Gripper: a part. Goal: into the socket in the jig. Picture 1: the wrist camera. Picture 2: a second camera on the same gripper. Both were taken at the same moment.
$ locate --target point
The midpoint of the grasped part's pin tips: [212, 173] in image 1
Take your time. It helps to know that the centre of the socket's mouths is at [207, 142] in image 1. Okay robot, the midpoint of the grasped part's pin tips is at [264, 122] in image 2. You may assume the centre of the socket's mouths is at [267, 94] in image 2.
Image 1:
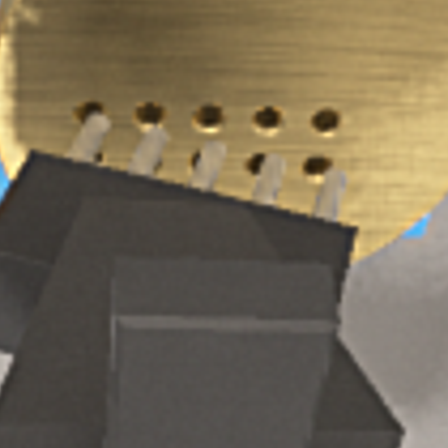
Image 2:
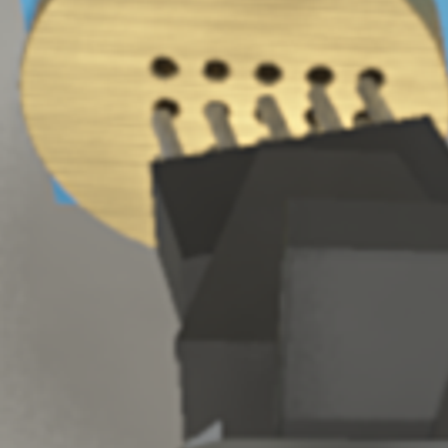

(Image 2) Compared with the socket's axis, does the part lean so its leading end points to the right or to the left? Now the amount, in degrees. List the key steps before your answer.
Leading end at [264, 122]
10 mm back along its center line: [284, 164]
If it were straight, that would be at [262, 166]
The difference has a component of 21.9 px to the right
At about 6.82 px/mm, that's 21.9 / 6.82 = 3.2 mm
Its tail end leans asin(3.2 / 10) = 19° that way, so its leading end points to the left
Final answer: Left, 19°
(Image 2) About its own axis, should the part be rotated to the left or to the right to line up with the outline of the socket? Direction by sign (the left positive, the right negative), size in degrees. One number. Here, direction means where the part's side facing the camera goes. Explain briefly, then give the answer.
Across its leading end, its midline runs from [151, 140] to [371, 105]
Matched to the socket, that would run from [151, 140] to [371, 105]
So it's rolled about 0°
Final answer: 0
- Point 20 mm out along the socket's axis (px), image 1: [219, 239]
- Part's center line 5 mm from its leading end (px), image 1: [203, 196]
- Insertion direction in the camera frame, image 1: [-0.06, -0.73, 0.68]
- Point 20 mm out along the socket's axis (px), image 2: [263, 181]
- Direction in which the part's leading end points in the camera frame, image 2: [-0.33, -0.71, 0.62]
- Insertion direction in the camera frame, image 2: [-0.01, -0.75, 0.67]
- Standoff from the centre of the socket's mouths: 6.8 mm
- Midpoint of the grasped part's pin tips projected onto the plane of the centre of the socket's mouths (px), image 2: [266, 94]
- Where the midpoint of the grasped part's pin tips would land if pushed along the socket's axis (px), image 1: [208, 142]
